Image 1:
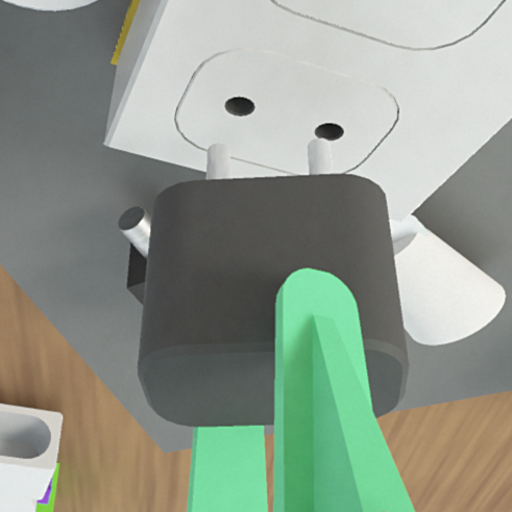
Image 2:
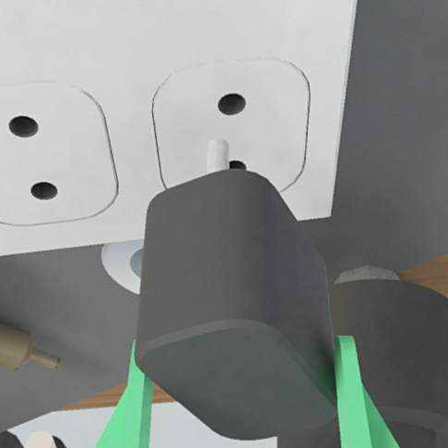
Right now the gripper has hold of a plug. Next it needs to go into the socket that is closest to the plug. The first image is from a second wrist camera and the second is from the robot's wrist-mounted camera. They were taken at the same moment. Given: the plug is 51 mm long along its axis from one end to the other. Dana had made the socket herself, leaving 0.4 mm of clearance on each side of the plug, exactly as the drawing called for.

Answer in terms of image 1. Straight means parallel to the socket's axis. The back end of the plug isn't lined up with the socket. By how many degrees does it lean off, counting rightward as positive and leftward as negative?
+3°
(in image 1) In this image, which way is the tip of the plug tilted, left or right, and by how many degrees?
Left, 3 degrees
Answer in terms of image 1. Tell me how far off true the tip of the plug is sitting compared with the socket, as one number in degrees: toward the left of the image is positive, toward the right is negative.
3°
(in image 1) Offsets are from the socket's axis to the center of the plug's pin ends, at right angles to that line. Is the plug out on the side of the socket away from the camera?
No
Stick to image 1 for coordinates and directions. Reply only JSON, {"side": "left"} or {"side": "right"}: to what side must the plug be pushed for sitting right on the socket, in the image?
{"side": "right"}
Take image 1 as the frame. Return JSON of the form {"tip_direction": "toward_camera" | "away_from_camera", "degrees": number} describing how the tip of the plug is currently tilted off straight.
{"tip_direction": "away_from_camera", "degrees": 7}
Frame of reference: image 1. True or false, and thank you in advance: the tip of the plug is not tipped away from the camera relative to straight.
False
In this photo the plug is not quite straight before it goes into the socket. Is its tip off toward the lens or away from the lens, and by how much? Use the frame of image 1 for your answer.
Away from the lens, 7°
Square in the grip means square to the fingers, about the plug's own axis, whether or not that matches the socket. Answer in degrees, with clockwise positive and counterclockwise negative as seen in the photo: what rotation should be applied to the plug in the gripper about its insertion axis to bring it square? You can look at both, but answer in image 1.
+25°
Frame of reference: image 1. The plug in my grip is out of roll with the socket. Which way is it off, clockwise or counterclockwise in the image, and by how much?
Counterclockwise, by 25°.
